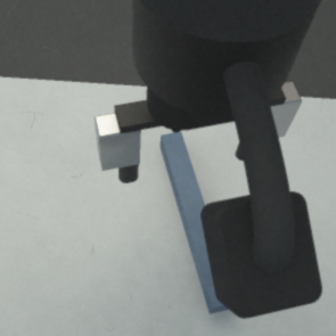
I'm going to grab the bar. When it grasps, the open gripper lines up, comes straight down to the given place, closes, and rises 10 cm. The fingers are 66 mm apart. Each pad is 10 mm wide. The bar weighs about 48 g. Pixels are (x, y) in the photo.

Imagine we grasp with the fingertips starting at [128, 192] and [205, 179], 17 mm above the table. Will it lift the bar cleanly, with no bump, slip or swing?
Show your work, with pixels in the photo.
Way in: clear.
The fingers overlap it by 2 mm from their tips.
They meet a corner or a slope.
That's too steep for friction to hold.
Answer: No.
